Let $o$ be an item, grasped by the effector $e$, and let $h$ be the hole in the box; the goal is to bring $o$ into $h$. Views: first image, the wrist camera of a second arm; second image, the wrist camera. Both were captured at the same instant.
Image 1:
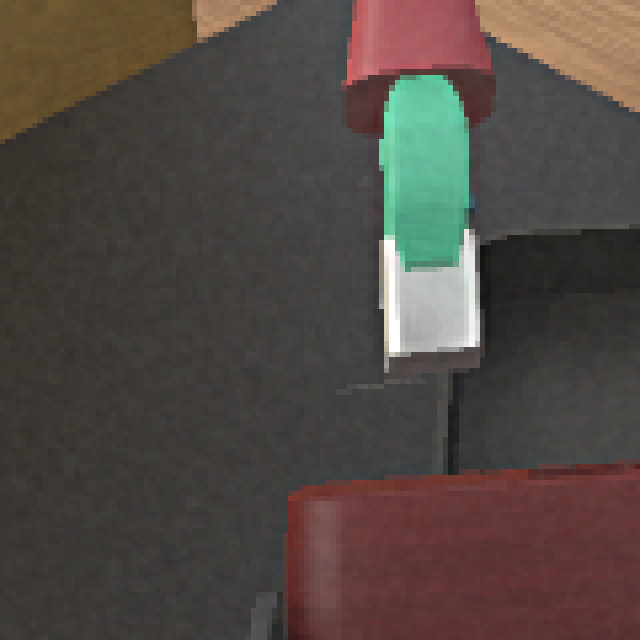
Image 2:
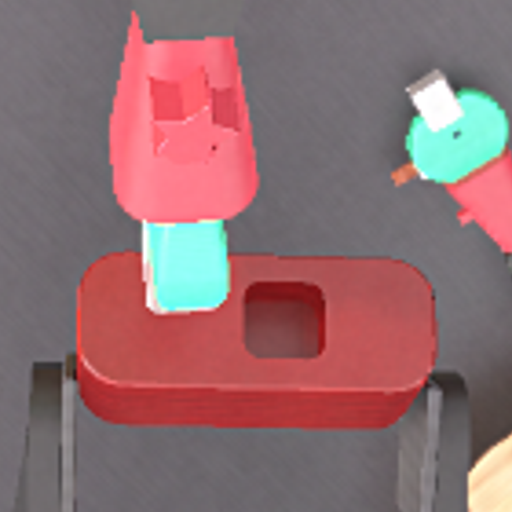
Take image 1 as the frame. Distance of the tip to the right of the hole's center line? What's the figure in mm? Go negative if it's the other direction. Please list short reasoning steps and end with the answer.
Tip at [434, 362], hole at [584, 470]
Gap along the axis ≈ 8.9 mm
Pushed straight in, it lands at [436, 480]
Its miss has a component of 148.4 px to the left
Scale that way ≈ 12.03 px/mm
Offset = 148.4 / 12.03 = 12.3 mm
So: -12.3

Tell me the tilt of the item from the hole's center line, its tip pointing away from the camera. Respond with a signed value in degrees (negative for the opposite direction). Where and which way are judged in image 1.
-12

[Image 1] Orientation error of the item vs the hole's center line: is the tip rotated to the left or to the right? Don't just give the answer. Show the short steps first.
Tip at [434, 362]
30 mm back along its center line: [415, 32]
If it were straight, that would be at [428, 10]
The difference has a component of 15.7 px to the left
At about 10.51 px/mm, that's 15.7 / 10.51 = 1.5 mm
Its tail end leans asin(1.5 / 30) = 3° that way, so its tip points to the right
So: Right

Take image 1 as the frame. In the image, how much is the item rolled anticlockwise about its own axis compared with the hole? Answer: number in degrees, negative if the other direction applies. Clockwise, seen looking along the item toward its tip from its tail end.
5

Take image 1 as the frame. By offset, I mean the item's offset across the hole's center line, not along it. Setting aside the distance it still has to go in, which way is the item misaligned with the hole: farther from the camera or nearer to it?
Farther

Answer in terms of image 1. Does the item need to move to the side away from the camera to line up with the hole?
No

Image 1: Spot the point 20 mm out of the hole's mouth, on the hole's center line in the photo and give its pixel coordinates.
[570, 215]

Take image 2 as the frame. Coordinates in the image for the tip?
[182, 282]

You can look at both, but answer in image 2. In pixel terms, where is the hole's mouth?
[284, 320]

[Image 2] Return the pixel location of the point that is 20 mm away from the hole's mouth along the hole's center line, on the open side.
[305, 255]

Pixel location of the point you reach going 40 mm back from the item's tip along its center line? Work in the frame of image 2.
[182, 39]

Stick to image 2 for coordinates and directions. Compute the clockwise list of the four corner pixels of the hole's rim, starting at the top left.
[243, 280], [324, 282], [325, 359], [243, 357]

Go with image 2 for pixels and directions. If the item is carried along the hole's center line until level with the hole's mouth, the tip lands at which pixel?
[178, 309]
